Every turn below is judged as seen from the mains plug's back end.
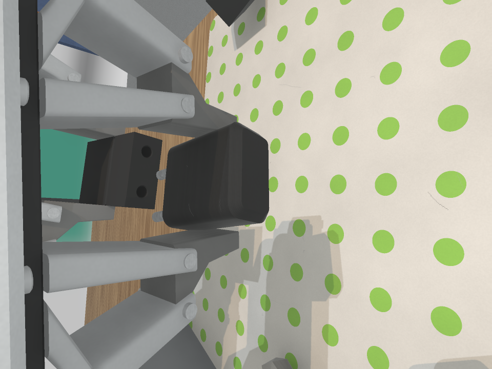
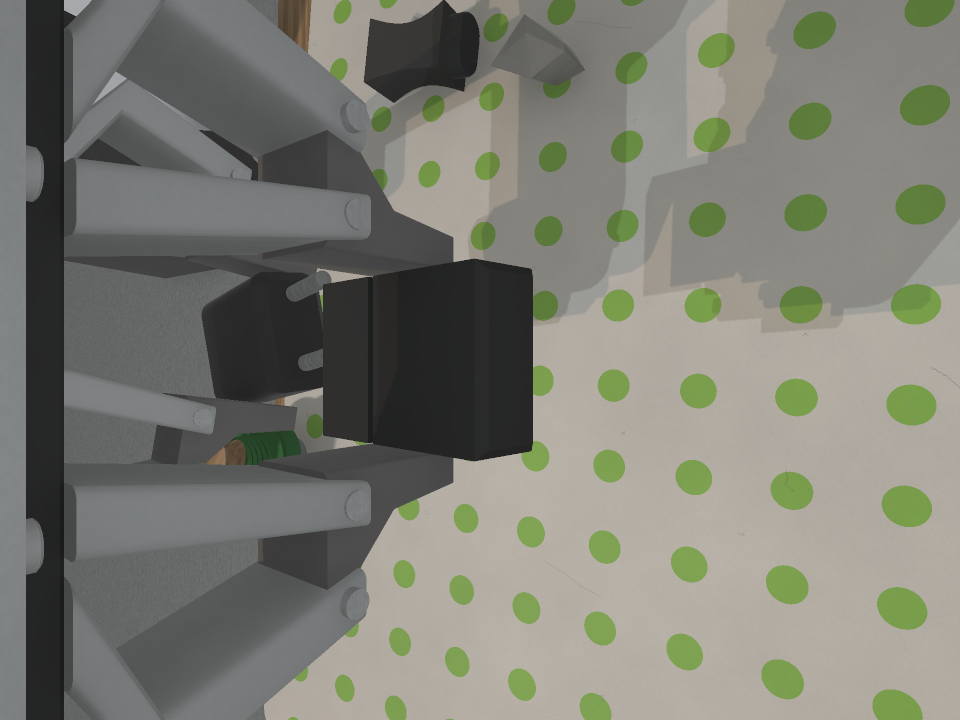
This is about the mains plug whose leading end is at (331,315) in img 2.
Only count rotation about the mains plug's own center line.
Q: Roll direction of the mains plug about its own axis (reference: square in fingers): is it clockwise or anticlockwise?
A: Clockwise

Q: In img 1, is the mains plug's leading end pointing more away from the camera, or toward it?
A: Away

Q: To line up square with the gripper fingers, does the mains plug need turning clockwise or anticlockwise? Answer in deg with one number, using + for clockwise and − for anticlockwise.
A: -14.3
